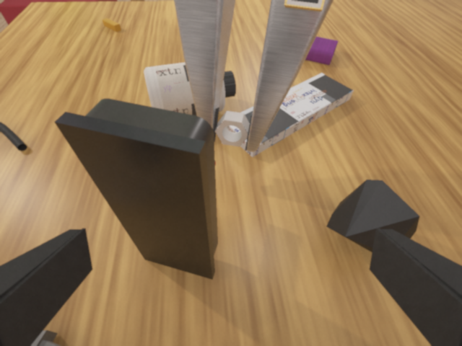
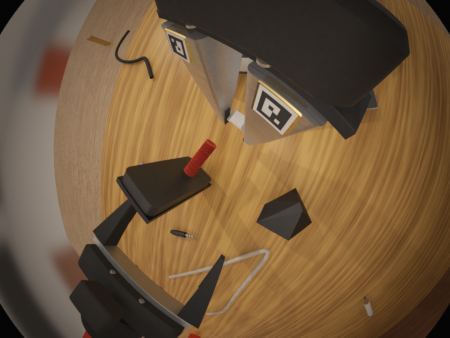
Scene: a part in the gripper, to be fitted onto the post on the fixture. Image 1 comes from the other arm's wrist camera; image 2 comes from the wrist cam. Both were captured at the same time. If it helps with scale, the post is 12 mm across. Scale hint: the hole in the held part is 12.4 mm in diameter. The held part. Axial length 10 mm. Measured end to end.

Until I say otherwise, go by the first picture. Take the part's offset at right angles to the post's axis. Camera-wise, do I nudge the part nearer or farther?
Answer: farther
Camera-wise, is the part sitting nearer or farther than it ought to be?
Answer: nearer
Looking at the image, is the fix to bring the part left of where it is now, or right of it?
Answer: The fix is to bring it left.
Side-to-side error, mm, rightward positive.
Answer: 7.8 mm
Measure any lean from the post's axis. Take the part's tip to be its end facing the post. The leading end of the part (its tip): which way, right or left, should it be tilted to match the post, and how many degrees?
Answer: Left, 3°
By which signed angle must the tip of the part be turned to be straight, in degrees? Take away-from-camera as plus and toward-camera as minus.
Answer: +8°
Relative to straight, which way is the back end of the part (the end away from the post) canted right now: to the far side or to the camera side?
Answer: Far side
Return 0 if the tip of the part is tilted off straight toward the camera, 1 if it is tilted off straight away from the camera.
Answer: 0
